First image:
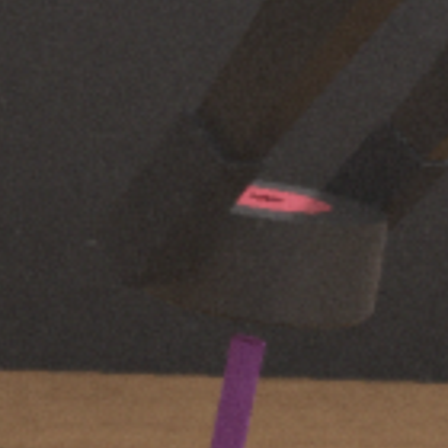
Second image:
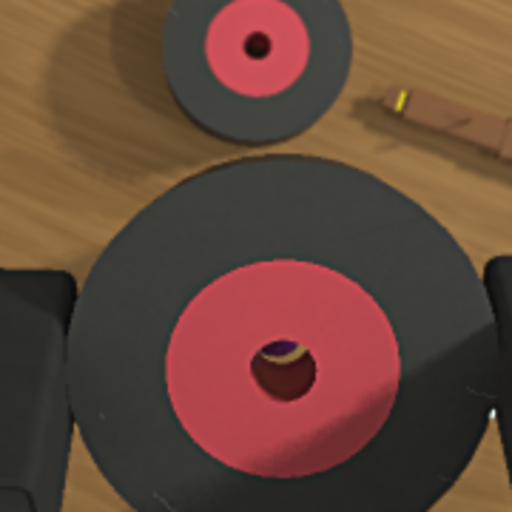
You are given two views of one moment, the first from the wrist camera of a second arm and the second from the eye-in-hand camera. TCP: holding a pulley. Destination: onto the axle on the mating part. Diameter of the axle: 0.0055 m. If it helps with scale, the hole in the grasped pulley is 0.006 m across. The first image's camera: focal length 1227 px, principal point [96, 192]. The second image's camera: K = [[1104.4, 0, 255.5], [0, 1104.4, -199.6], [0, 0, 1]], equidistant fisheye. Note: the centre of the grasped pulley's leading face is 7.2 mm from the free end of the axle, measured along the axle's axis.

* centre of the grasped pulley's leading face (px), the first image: [251, 294]
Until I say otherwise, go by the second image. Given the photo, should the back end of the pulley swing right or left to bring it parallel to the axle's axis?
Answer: right
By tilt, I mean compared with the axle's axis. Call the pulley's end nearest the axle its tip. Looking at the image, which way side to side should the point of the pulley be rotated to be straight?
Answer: Left
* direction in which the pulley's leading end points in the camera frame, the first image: [-0.13, 0.98, 0.16]
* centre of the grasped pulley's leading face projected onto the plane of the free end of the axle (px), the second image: [276, 322]
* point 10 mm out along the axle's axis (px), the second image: [283, 353]
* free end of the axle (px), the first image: [248, 339]
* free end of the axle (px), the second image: [276, 334]
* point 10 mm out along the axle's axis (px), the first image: [260, 279]
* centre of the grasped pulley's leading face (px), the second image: [281, 335]
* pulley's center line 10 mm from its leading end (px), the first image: [260, 234]
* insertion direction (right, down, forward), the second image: [-0.05, 0.27, 0.96]
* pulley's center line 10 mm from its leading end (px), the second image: [282, 356]
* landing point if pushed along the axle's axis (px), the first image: [242, 336]
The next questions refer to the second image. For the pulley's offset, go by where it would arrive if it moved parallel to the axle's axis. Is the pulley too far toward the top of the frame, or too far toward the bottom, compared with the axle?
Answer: Too far toward the top
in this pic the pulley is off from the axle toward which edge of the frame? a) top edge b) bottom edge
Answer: a
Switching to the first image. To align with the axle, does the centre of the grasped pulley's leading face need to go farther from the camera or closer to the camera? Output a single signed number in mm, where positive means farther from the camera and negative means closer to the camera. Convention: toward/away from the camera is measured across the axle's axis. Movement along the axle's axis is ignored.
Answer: -1
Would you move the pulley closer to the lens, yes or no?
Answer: Yes
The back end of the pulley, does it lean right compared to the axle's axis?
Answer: no
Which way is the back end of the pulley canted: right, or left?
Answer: It's canted left.
